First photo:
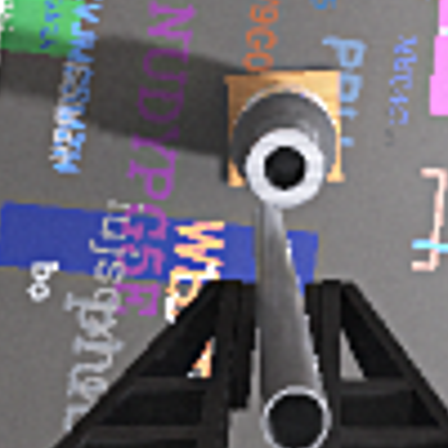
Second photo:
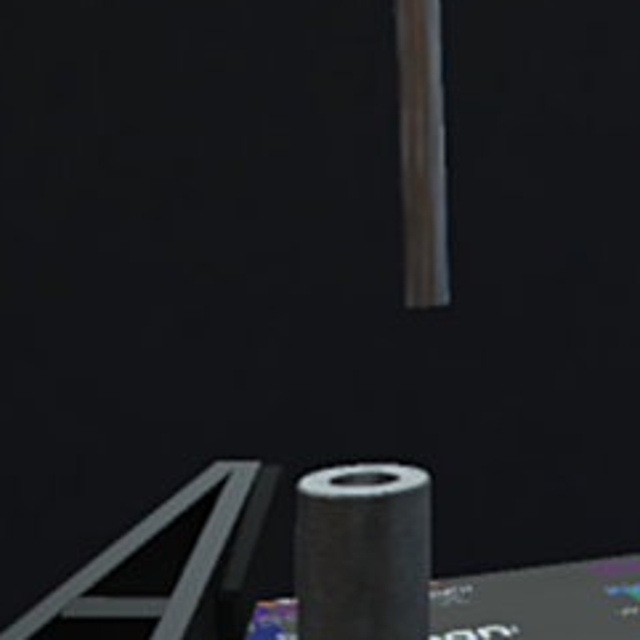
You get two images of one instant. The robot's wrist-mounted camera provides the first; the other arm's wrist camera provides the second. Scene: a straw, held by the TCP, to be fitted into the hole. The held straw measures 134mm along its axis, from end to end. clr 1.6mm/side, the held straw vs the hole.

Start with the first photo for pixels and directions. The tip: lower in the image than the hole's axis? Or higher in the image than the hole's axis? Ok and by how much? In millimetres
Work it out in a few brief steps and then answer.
Tip at (267, 217), hole at (285, 168)
Gap along the axis ≈ 20.7 mm
Pushed straight in, it lands at (268, 201)
Its miss has a component of 33.3 px toward the bottom of the picture
Scale that way ≈ 5.19 px/mm
Offset = 33.3 / 5.19 = 6.4 mm
Answer: lower, 6.4 mm
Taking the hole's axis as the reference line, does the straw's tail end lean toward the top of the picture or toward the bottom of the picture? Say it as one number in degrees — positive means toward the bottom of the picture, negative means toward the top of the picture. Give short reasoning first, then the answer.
Tip at (267, 217)
50 mm back along its center line: (273, 259)
If it were straight, that would be at (263, 269)
The difference has a component of 9.6 px toward the top of the picture
At about 7.16 px/mm, that's 9.6 / 7.16 = 1.3 mm
Its tail end leans asin(1.3 / 50) = 1° that way, so its tip points toward the bottom of the picture
Answer: -1
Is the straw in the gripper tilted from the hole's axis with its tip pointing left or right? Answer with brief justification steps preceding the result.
Tip at (267, 217)
50 mm back along its center line: (273, 259)
If it were straight, that would be at (263, 269)
The difference has a component of 10.0 px right
At about 7.19 px/mm, that's 10.0 / 7.19 = 1.4 mm
Its tail end leans asin(1.4 / 50) = 2° that way, so its tip points left
Answer: left
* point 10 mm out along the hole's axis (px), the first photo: (285, 174)
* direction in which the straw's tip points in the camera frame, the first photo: [-0.13, 0.08, 0.99]
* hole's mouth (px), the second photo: (364, 479)
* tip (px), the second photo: (426, 303)
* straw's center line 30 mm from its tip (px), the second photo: (418, 53)
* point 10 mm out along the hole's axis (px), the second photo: (364, 394)
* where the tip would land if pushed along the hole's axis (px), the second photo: (425, 477)
